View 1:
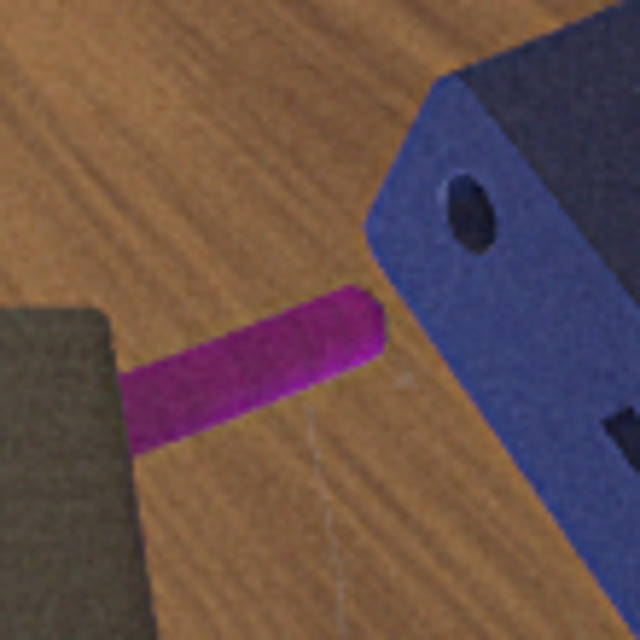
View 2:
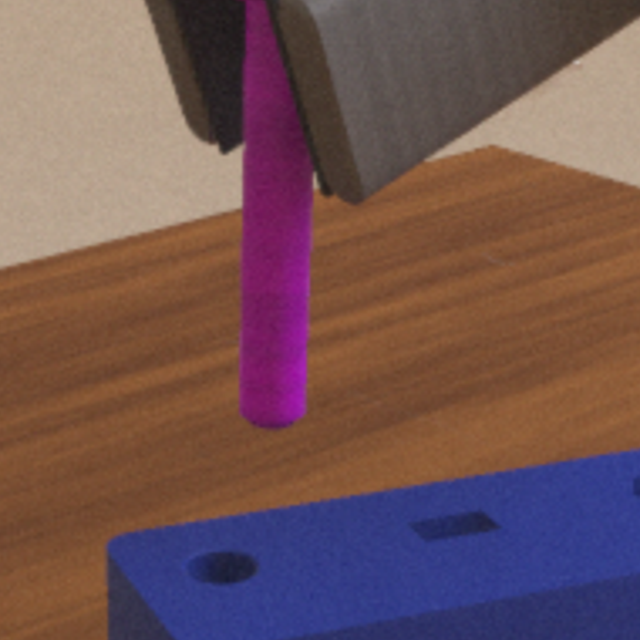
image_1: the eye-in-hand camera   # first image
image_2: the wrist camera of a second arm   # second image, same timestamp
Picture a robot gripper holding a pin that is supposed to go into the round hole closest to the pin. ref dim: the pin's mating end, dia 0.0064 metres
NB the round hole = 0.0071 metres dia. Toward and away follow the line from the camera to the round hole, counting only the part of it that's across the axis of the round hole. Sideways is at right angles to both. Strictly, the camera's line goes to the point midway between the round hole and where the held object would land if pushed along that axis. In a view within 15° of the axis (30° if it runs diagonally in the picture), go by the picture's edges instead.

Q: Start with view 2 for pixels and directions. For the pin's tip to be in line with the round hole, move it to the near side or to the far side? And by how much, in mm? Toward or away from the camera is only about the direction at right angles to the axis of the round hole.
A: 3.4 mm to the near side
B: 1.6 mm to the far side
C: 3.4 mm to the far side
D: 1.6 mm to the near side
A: A
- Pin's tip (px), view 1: (371, 317)
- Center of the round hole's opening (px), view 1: (467, 213)
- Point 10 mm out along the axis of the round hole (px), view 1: (371, 255)
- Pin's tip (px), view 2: (271, 420)
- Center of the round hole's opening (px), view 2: (221, 566)
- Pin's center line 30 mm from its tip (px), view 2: (280, 102)
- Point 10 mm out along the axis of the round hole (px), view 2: (222, 472)
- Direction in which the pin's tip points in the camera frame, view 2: [-0.01, 0.85, 0.53]
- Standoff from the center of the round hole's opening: 14.0 mm
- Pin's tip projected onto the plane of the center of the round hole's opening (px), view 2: (267, 551)
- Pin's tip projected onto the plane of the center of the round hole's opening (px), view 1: (509, 254)
